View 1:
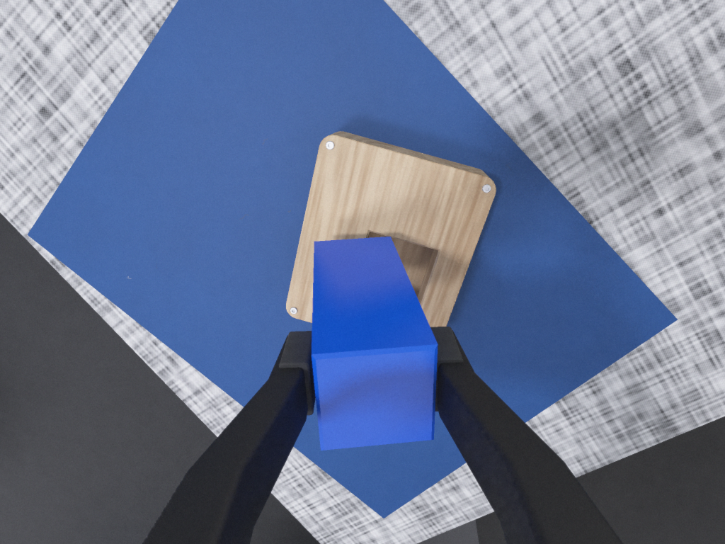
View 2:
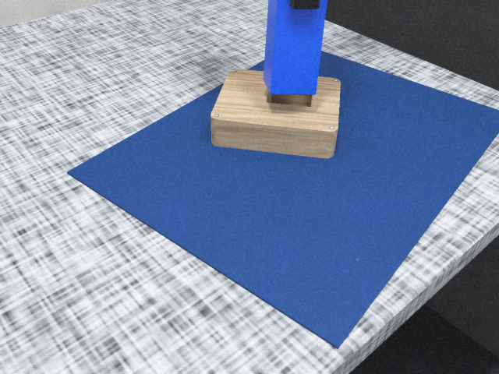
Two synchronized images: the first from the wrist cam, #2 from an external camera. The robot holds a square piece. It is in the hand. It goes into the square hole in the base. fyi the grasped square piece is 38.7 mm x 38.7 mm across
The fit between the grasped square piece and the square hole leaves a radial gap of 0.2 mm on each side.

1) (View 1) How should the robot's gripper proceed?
Swing the square piece's rear end 11° to the left, pivoting on its tip. Roll it 16° clockwise, as seen from its rear end. Shift the square piece 21.4 mm to the right and 2.4 mm away from the viewer. Then guide it straight in.
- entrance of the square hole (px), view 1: [394, 273]
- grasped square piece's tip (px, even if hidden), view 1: [354, 272]
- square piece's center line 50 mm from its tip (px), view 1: [362, 321]
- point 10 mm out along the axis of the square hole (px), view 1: [393, 280]
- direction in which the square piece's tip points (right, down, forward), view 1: [-0.09, -0.41, 0.91]
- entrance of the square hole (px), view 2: [290, 93]
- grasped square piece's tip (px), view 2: [288, 87]
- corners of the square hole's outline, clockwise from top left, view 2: [272, 81], [313, 85], [310, 106], [266, 101]
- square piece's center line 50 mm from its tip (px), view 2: [294, 28]
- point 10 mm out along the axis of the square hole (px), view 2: [291, 83]
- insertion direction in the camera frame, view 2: [-0.02, 0.76, 0.64]
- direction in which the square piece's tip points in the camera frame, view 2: [-0.05, 0.87, 0.48]
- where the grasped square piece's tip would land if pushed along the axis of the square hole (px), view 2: [287, 105]
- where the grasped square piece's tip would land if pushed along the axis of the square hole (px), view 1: [357, 261]
